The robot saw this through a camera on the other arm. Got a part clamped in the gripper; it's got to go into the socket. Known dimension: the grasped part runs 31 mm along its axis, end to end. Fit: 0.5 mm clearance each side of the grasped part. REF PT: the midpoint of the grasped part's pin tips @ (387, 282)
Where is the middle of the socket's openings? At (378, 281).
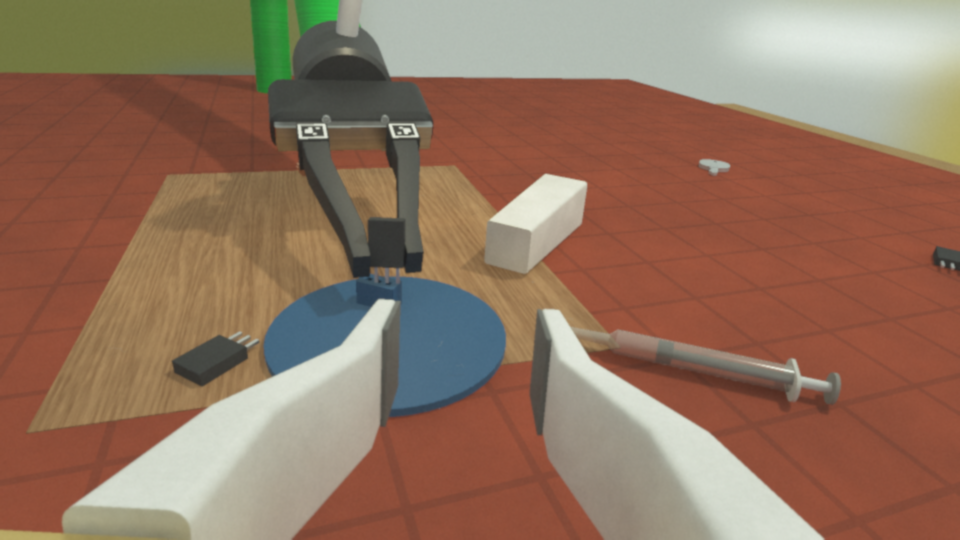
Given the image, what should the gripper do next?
Tilt the part's rear end 9.0° nearer to the camera, pivoting on its tip. Turn it 19.0° clockwise, as seen from its rear end. Shift the part 3.9 mm to the left and 2.3 mm further from the camera. Then slide it straight in.
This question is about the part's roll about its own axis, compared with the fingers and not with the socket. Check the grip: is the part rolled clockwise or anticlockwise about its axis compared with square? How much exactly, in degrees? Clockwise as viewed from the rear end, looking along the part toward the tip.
clockwise, 19.3°
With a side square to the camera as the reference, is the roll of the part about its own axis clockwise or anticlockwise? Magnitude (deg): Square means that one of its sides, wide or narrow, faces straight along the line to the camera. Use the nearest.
clockwise, 9.8°
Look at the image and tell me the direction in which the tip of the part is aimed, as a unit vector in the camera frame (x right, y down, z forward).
[-0.04, 0.95, 0.30]
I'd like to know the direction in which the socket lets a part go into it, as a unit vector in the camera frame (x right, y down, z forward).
[-0.06, 0.89, 0.45]
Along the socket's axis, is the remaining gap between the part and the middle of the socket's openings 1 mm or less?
yes
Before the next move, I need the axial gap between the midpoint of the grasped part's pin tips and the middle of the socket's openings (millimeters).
0.3 mm
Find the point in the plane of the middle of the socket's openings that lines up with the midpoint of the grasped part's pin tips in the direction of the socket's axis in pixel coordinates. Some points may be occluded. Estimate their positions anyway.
(387, 283)
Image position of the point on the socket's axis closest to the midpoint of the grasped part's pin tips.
(378, 280)
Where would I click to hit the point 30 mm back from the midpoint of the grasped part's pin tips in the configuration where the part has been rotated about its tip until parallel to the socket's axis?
(386, 223)
